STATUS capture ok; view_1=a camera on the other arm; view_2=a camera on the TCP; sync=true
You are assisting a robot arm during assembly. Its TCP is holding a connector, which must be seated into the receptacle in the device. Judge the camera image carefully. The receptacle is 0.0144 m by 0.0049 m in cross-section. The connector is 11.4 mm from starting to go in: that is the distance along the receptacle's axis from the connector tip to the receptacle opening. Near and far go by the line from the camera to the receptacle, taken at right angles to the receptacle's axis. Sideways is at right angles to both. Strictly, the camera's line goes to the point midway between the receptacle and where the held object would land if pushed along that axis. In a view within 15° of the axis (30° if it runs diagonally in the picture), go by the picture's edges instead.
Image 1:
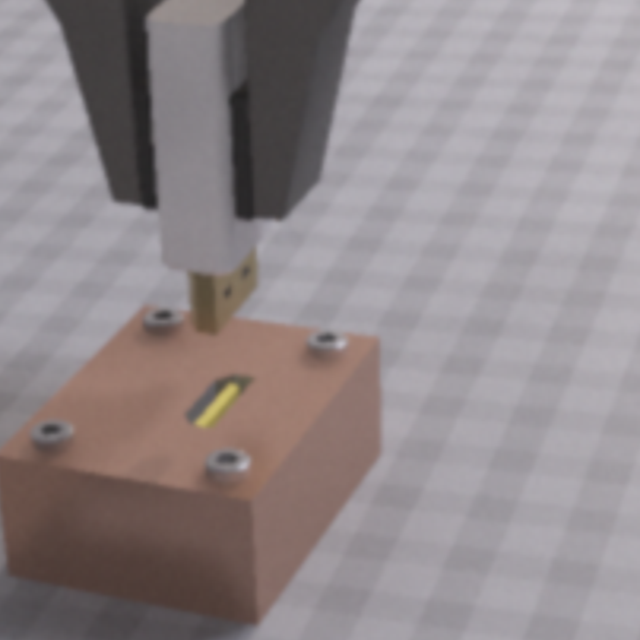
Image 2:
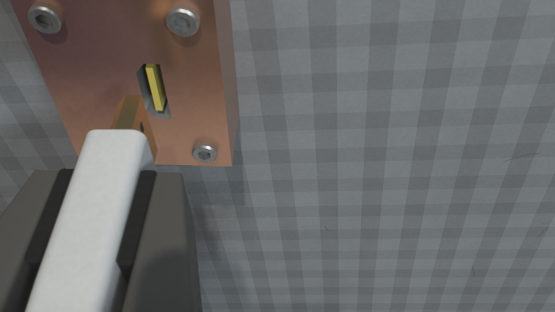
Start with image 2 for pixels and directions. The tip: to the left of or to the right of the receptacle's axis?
left
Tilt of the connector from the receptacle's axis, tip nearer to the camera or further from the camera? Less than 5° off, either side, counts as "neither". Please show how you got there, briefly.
If it were straight, the connector would be seen about 48° from end-on
It's seen about 48° from end-on
Its rear end leans 48 - 48 = 0°
Final answer: neither
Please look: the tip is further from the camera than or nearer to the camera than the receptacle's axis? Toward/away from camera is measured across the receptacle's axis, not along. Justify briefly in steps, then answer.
Image 2: tip at (137, 122), receptacle at (153, 92)
Image 1: tip at (221, 309), receptacle at (217, 399)
Let g be the gap along the axis, d the offset away from image 2's camera, and s the offset to the right in image 2
s ≈ -1.2 mm
In image 2 it looks 5.9 mm out along the axis: 0.7 g + 0.71 d + 0.01 s = 5.9
In image 1 it looks 11.3 mm out along the axis: 0.88 g - 0.32 d - 0.35 s = 11.3
Solving: g = 11.3 mm, d = -2.8 mm
Final answer: nearer
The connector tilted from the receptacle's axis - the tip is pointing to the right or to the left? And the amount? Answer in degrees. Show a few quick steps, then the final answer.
Tip at (137, 122)
30 mm back along its center line: (96, 274)
If it were straight, that would be at (91, 272)
The difference has a component of 4.7 px to the right
At about 7.3 px/mm, that's 4.7 / 7.3 = 0.6 mm
Its rear end leans asin(0.6 / 30) = 1° that way, so its tip points to the left
Final answer: 1° left
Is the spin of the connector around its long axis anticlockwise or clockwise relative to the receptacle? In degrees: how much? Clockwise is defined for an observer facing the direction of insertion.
1° anticlockwise
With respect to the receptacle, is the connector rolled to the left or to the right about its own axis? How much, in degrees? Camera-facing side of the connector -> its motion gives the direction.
1° left
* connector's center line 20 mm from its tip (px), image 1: (214, 164)
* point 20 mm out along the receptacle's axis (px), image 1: (208, 257)
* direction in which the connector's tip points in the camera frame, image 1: [0.08, 0.85, 0.52]
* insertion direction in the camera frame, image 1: [0.08, 0.86, 0.50]
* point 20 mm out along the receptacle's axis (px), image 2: (130, 170)
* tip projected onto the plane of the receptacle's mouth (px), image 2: (150, 80)
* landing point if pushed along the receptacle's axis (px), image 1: (226, 388)
